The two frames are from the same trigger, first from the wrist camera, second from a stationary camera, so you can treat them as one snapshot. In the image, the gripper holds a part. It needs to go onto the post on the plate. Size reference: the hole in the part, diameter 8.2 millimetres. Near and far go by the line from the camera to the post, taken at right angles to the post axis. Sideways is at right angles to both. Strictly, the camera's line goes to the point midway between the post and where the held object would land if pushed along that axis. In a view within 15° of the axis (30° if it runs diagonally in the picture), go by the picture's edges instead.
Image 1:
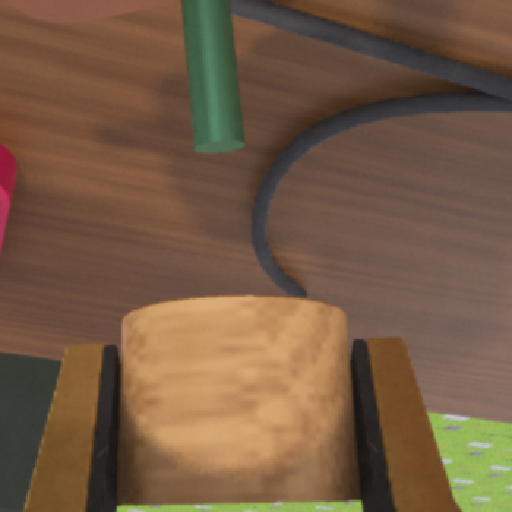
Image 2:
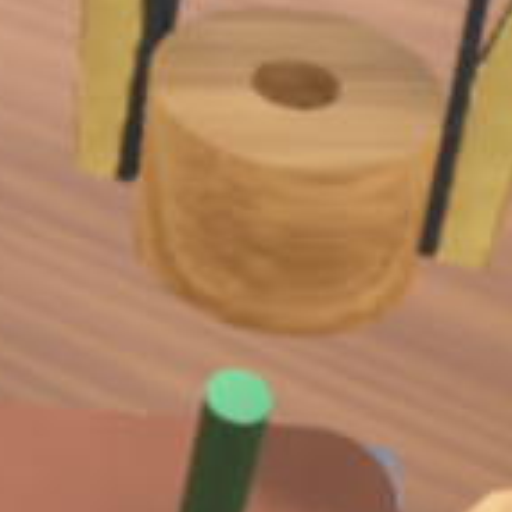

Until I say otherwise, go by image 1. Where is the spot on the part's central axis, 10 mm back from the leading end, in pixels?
(236,407)
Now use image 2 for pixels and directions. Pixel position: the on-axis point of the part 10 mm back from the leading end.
(283,167)
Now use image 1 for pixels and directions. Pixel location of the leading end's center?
(234,318)
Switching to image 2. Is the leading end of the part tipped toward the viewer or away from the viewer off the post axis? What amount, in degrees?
10° toward
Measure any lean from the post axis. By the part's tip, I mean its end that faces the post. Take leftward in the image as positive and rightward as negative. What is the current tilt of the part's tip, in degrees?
-4°
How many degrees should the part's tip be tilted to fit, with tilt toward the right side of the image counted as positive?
-4°
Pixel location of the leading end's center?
(272,247)
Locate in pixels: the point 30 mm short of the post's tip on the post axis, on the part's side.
(283,207)
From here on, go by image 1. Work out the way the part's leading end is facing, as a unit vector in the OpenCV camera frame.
[-0.02, -0.89, 0.46]
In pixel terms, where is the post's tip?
(219,146)
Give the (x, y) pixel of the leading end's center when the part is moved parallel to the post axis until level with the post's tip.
(217,143)
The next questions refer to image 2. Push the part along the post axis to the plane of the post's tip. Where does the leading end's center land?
(240,380)
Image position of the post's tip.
(238,395)
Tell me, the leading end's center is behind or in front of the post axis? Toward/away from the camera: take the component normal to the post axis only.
behind
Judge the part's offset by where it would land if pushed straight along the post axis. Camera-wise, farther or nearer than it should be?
Farther
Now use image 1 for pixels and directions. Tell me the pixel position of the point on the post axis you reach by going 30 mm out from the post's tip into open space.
(243,390)
